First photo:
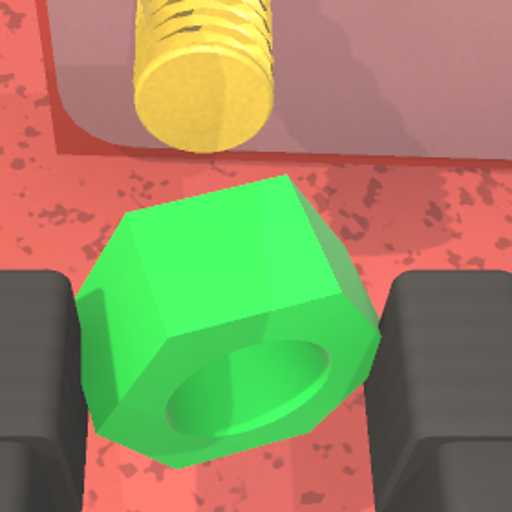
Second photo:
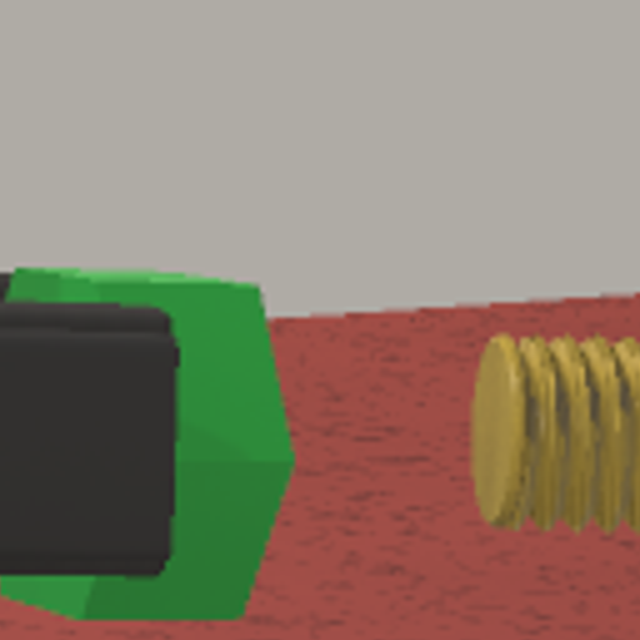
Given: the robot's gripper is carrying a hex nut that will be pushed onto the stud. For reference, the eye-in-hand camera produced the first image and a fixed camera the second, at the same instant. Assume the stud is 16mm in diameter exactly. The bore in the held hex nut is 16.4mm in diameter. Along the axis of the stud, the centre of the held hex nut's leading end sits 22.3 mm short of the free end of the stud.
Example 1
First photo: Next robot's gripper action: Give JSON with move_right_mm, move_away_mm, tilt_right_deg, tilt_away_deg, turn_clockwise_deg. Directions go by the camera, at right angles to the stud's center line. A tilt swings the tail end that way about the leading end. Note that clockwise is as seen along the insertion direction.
{"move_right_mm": -0.2, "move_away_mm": -1.3, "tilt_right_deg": -17, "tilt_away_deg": 1, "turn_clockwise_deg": 0}
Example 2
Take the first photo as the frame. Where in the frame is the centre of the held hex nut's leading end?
(206, 279)
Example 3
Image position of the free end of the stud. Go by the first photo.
(203, 105)
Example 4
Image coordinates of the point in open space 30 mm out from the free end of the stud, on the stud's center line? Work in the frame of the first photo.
(204, 337)
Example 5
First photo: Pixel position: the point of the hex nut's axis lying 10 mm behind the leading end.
(237, 360)
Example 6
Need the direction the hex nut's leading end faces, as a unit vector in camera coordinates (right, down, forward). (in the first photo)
[-0.30, -0.85, 0.44]
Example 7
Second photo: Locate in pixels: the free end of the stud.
(491, 432)
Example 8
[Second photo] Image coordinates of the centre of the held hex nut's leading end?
(210, 442)
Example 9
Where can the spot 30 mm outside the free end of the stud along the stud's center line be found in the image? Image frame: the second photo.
(110, 423)
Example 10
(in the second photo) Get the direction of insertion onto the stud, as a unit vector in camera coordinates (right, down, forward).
[0.96, 0.01, 0.26]
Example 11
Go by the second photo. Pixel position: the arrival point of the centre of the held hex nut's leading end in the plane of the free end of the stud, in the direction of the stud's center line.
(491, 449)
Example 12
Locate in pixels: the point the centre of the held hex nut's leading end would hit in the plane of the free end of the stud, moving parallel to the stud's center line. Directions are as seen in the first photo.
(205, 114)
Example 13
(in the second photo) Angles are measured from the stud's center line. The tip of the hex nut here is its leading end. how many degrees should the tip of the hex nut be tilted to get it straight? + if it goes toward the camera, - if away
+17°
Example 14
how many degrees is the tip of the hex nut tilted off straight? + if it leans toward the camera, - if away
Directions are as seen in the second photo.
-17°
